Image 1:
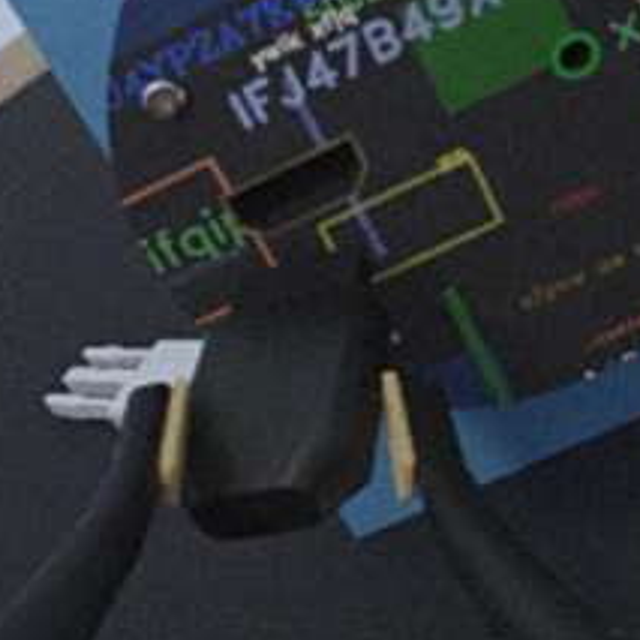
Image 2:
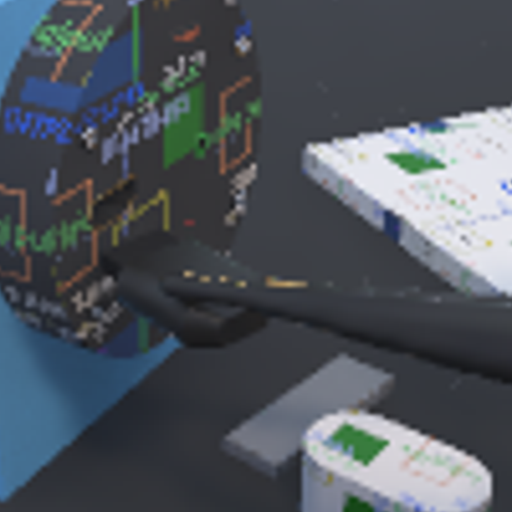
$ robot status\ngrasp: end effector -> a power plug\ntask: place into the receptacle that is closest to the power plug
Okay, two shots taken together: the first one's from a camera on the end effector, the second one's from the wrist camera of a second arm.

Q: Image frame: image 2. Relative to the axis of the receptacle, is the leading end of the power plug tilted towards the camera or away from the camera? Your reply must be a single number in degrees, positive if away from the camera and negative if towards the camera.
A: 14
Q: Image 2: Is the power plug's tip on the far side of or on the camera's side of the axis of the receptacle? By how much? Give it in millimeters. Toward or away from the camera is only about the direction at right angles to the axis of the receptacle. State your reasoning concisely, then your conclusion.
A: Image 2: leading end at (129, 253), receptacle at (112, 205)
Image 1: leading end at (311, 277), receptacle at (299, 190)
Let g be the gap along the axis, d the offset away from image 2's camera, and s the offset downward in image 2
s ≈ 10.0 mm
In image 2 it looks 6.8 mm out along the axis: 0.86 g + 0.52 d - 0.01 s = 6.8
In image 1 it looks -0.7 mm across the axis (right is positive): 0.96 d - 0.27 s = -0.7
Solving: g = 6.8 mm, d = 2.1 mm
So: Far side, 2.1 mm
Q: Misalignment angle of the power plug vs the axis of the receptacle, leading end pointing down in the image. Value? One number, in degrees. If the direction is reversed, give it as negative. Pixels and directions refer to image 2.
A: -11
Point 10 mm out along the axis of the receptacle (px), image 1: (305, 224)
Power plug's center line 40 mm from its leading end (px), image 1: (254, 513)
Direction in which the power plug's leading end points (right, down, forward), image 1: [0.19, -0.57, 0.80]
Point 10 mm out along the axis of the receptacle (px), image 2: (147, 214)
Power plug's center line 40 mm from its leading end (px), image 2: (244, 324)
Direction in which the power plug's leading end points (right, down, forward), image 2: [-0.58, -0.39, 0.71]
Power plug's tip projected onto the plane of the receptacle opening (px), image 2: (105, 246)
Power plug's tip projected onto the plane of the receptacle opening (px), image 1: (306, 253)
